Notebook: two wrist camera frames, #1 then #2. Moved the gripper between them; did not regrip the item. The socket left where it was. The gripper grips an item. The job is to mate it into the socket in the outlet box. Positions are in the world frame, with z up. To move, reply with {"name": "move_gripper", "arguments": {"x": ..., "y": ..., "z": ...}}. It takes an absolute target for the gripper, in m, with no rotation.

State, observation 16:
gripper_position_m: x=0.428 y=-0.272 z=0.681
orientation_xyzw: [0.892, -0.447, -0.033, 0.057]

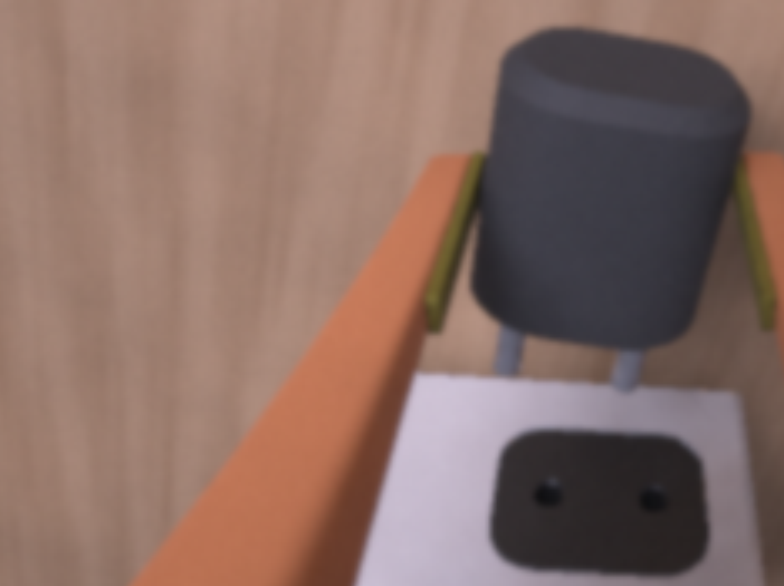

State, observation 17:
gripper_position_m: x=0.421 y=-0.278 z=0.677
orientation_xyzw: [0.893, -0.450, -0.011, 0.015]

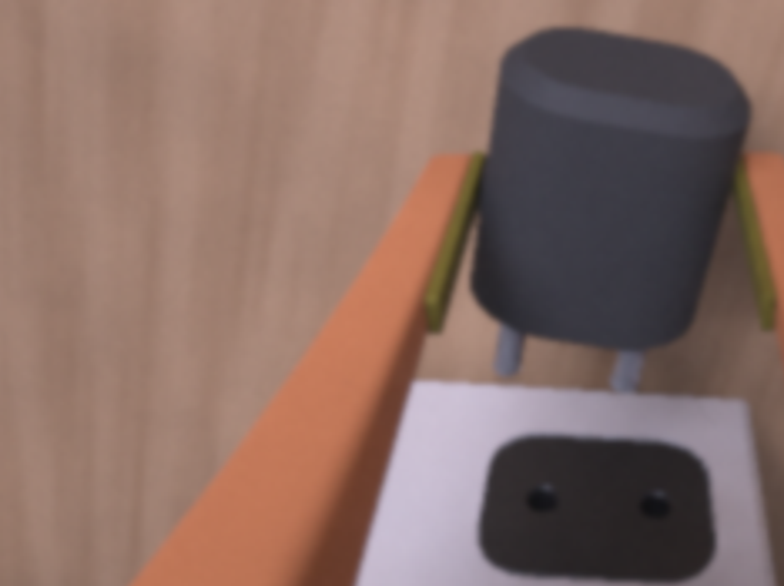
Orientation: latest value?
[0.893, -0.450, -0.011, 0.015]

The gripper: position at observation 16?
x=0.428 y=-0.272 z=0.681

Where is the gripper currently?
x=0.421 y=-0.278 z=0.677
